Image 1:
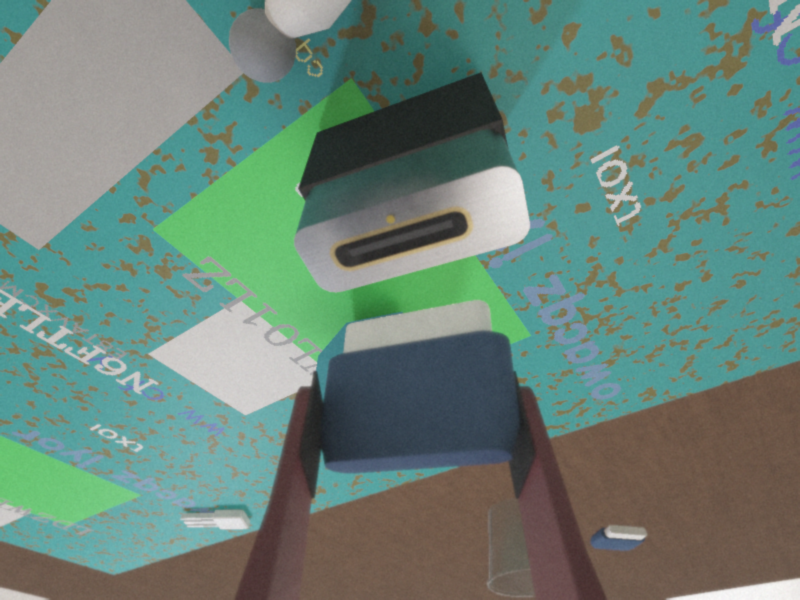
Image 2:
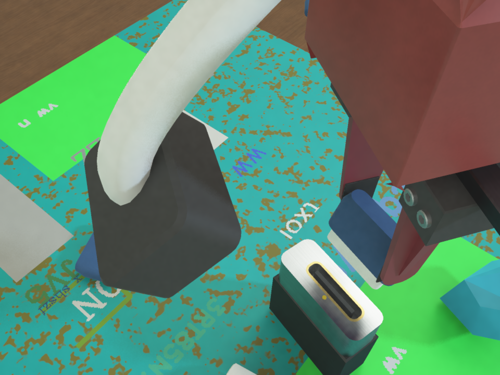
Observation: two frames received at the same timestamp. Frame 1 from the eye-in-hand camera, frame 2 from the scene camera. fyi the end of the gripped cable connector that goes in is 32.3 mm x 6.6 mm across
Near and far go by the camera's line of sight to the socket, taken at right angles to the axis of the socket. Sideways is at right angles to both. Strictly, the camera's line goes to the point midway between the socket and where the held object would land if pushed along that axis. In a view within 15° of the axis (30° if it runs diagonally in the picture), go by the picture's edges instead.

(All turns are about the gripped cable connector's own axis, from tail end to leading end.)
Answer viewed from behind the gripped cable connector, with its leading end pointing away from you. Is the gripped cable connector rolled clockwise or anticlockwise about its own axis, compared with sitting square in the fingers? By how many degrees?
Anticlockwise, 21°

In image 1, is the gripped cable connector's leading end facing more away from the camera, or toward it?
Away

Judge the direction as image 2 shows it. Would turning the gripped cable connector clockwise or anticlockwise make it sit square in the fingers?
Clockwise
